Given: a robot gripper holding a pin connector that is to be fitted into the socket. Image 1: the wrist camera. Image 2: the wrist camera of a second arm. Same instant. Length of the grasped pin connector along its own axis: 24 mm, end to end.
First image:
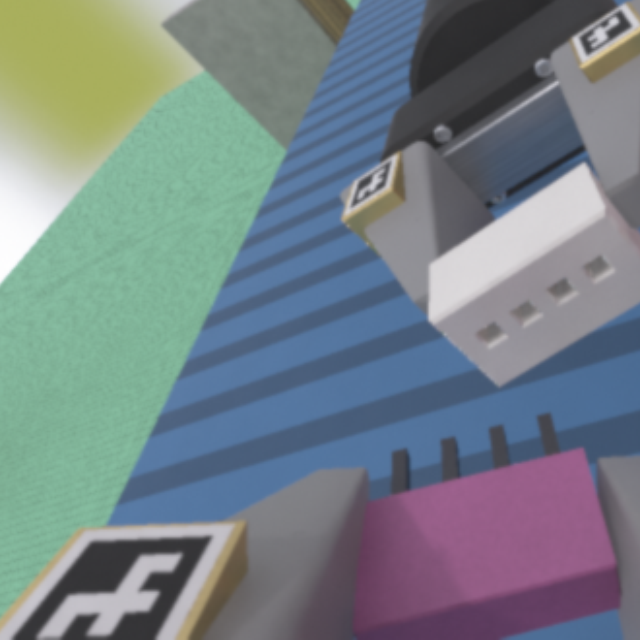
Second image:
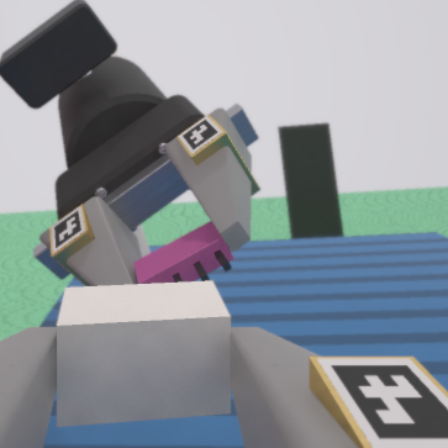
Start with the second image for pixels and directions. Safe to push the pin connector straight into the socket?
Not yet. Swing the pin connector's back end 3° right, pivoting on its leading end. Turn it 25° counterclockwise, as seen from its back end. Move the pin connector 17.3 mm left and 5.3 mm toward the camera. Then slide it straight in.

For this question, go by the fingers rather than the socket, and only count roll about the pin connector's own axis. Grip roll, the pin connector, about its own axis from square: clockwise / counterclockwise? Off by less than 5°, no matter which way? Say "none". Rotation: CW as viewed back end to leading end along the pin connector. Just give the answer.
counterclockwise
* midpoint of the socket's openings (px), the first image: (543, 303)
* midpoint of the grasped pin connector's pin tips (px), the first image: (473, 436)
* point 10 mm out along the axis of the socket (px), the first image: (554, 347)
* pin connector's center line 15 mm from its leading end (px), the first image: (483, 537)
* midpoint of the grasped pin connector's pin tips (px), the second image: (194, 285)
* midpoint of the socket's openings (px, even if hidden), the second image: (141, 319)
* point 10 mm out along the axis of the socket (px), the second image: (138, 297)
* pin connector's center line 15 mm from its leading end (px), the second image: (183, 262)
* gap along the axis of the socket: 16.5 mm
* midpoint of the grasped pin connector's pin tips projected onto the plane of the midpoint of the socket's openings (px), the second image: (207, 318)
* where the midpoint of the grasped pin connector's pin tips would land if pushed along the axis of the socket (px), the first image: (468, 353)

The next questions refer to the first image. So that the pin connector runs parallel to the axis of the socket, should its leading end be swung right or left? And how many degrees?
2° right
